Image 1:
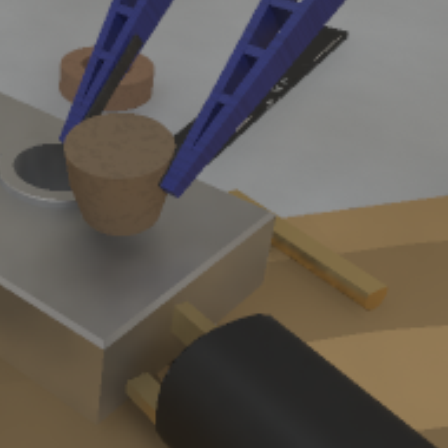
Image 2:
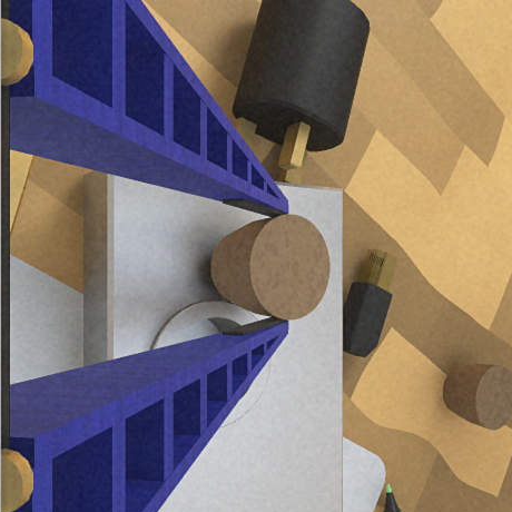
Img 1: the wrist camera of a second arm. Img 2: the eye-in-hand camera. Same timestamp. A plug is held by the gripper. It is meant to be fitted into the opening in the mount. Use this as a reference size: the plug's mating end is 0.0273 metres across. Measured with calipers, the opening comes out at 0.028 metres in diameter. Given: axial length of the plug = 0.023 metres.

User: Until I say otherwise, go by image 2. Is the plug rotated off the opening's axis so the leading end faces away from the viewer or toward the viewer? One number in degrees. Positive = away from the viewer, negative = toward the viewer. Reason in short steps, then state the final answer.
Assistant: If it were straight, the plug would be seen about 27° from end-on
It's seen about 37° from end-on
Its back end leans 37 - 27 = 10° away from the viewer, so its leading end points toward the viewer
Answer: -10
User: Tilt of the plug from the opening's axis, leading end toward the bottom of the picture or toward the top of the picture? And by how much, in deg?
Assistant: 1° down
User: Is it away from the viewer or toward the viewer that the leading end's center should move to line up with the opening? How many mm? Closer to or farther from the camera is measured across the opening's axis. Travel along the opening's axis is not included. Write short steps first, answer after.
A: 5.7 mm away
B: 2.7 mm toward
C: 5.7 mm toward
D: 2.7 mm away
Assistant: Image 2: leading end at (241, 267), opening at (215, 364)
Image 1: leading end at (120, 209), opening at (59, 166)
Let g be the gap along the axis, d the offset away from image 2's camera, and s the offset downward in image 2
s ≈ -29.6 mm
In image 2 it looks -1.8 mm out along the axis: 0.44 g + 0.88 d + 0.17 s = -1.8
In image 1 it looks -10.9 mm out along the axis: 0.85 g - 0.35 d + 0.39 s = -10.9
Solving: g = 1.9 mm, d = 2.7 mm
Answer: B
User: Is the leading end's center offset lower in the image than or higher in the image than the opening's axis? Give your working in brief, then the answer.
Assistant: Leading end at (241, 267), opening at (215, 364)
Gap along the axis ≈ 1.9 mm
Pushed straight in, it lands at (238, 267)
Its miss has a component of 100.0 px toward the top of the picture
Scale that way ≈ 3.38 px/mm
Offset = 100.0 / 3.38 = 29.6 mm
Answer: Higher
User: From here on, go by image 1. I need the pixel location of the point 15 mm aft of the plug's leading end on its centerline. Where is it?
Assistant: (119, 167)
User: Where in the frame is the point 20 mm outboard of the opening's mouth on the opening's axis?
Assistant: (62, 108)
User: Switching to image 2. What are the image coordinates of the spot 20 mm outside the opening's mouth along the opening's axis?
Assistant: (247, 374)
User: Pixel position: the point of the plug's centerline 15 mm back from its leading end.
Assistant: (274, 267)
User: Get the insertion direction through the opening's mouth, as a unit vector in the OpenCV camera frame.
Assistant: [-0.63, 0.00, 0.78]
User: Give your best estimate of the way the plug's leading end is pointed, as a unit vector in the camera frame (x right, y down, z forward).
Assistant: [-0.74, 0.00, 0.67]
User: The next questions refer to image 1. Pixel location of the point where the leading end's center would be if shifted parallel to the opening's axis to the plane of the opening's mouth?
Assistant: (119, 214)
